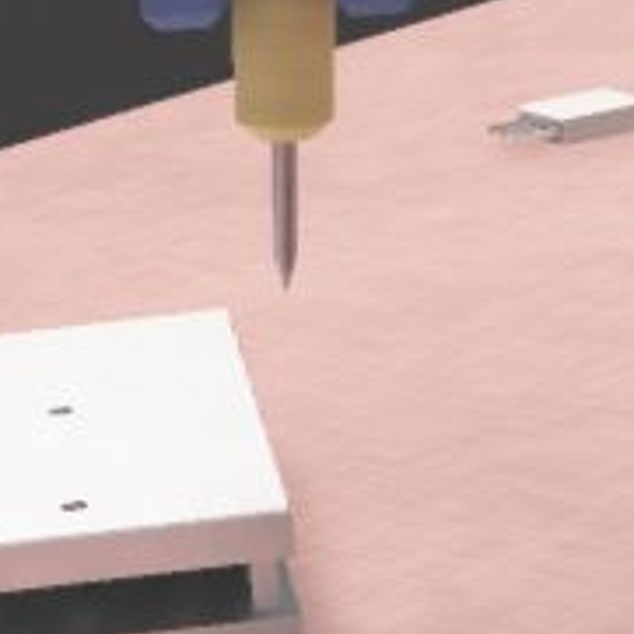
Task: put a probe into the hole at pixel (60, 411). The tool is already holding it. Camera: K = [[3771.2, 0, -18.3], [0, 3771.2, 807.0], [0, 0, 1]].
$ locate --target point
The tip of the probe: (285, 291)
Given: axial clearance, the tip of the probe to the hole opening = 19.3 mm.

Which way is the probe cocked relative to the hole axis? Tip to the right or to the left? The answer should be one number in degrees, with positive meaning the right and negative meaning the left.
-4.6

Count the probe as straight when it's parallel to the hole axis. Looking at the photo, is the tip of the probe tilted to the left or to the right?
To the left.

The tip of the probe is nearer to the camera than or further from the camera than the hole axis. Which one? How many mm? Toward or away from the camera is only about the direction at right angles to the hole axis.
Nearer, 28.8 mm
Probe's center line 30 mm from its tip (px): (283, 22)
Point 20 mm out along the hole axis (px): (42, 250)
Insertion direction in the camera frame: [0.12, 0.92, 0.37]
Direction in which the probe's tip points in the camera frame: [0.04, 0.92, 0.39]
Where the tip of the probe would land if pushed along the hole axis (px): (300, 456)
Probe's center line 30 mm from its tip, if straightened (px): (261, 22)
